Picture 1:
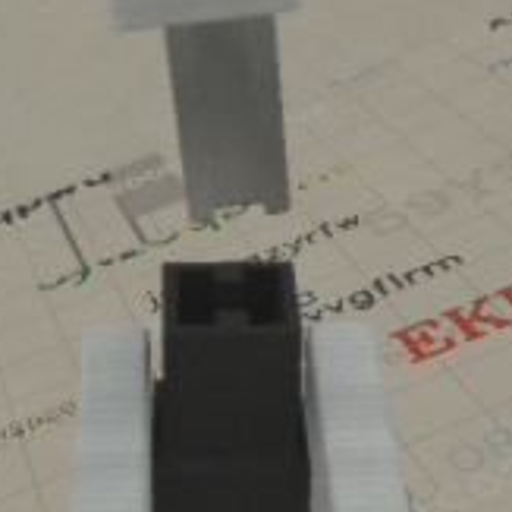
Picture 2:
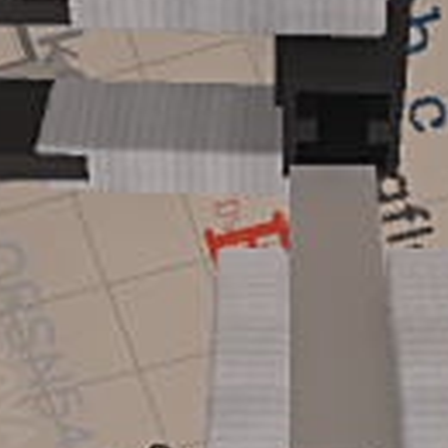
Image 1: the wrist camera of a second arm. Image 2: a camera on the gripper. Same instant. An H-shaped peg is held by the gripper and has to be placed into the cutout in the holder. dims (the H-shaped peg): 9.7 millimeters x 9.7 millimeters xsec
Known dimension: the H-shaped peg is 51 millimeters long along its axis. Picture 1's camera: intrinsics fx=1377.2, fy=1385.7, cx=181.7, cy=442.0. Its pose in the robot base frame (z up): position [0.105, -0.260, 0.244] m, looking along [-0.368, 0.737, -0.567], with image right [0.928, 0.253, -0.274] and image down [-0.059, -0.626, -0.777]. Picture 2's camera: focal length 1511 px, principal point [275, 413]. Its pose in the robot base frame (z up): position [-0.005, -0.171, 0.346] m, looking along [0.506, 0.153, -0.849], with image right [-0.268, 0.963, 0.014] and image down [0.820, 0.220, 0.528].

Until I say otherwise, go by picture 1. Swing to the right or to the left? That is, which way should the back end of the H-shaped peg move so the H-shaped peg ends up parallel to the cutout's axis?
right
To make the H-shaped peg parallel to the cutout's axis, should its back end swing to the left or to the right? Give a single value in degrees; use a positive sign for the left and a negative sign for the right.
-6.4
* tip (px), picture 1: [238, 197]
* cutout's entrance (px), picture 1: [230, 294]
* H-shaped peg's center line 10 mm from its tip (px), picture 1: [228, 101]
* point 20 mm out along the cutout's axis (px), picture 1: [232, 115]
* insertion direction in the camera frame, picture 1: [0.01, 0.79, 0.62]
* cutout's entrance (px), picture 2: [342, 132]
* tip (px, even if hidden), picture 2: [330, 199]
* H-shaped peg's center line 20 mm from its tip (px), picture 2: [335, 303]
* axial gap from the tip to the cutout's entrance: 12.0 mm
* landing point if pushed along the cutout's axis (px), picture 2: [330, 136]
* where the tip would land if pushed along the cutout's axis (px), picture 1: [236, 301]
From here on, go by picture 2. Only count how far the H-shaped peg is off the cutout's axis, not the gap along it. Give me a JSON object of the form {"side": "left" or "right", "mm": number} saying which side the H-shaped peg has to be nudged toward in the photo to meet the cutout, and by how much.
{"side": "right", "mm": 1.4}
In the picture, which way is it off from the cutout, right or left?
left
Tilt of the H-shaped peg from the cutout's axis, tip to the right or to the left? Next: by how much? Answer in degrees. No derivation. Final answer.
1.1° left
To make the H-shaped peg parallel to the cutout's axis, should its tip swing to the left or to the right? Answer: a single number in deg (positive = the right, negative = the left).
1.1
